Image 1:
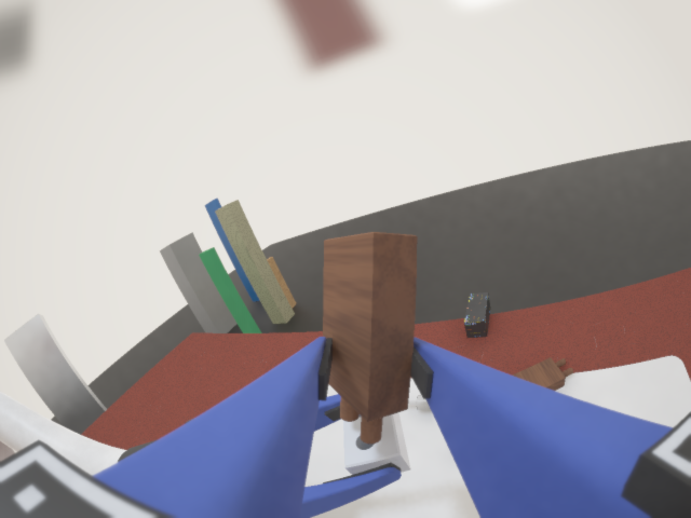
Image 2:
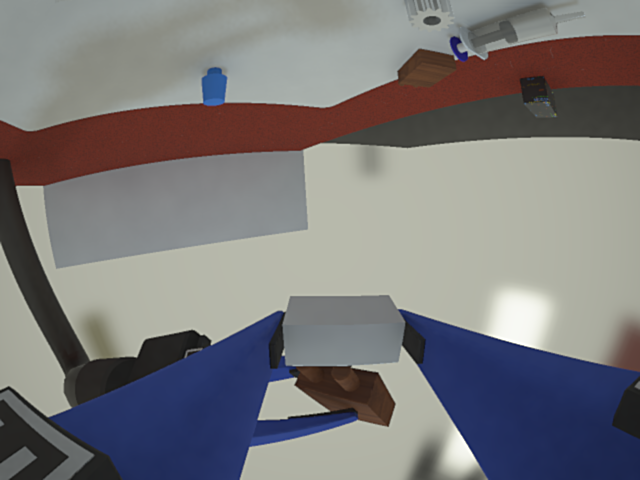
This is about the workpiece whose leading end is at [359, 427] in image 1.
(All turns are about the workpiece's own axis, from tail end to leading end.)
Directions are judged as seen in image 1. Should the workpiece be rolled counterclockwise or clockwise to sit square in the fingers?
clockwise
